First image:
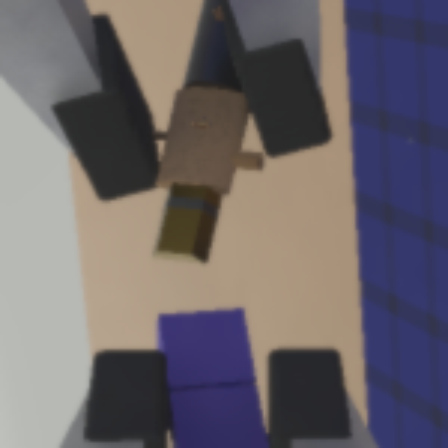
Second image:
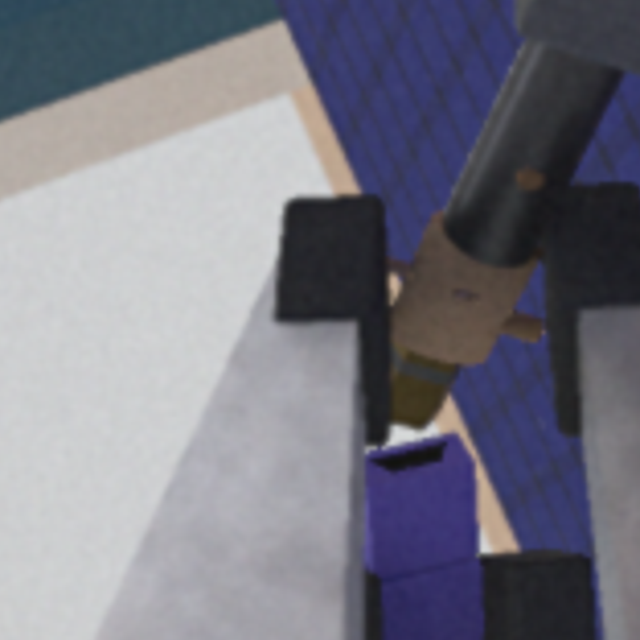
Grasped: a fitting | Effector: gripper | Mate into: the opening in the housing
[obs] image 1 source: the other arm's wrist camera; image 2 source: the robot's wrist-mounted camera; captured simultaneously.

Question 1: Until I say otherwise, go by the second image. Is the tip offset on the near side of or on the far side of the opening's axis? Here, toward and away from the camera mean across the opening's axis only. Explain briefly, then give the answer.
The second image: tip at (399, 416), opening at (412, 458)
The first image: tip at (176, 257), opening at (199, 323)
Let g be the gap along the axis, d the offset away from the second image's camera, and s the offset to the right in the second image
s ≈ -0.9 mm
In the second image it looks 3.7 mm out along the axis: 0.83 g + 0.56 d = 3.7
In the first image it looks 8.1 mm out along the axis: 0.85 g - 0.53 d + 0.07 s = 8.1
Solving: g = 7.1 mm, d = -4.0 mm
Answer: near side
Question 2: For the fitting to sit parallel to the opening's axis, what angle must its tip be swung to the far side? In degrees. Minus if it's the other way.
-11
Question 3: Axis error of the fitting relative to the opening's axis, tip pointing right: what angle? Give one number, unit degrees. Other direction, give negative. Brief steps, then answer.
Tip at (399, 416)
30 mm back along its center line: (528, 151)
If it were straight, that would be at (378, 99)
The difference has a component of 145.2 px right
At about 12.61 px/mm, that's 145.2 / 12.61 = 11.5 mm
Its tail end leans asin(11.5 / 30) = 23° that way, so its tip points left
Answer: -23
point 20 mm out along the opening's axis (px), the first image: (177, 188)
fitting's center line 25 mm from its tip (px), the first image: (220, 67)
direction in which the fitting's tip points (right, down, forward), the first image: [-0.21, 0.94, -0.27]
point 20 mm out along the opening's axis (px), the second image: (400, 262)
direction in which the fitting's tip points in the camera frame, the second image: [-0.38, 0.74, 0.56]
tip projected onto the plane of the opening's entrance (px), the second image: (403, 485)
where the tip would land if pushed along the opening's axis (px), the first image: (184, 307)
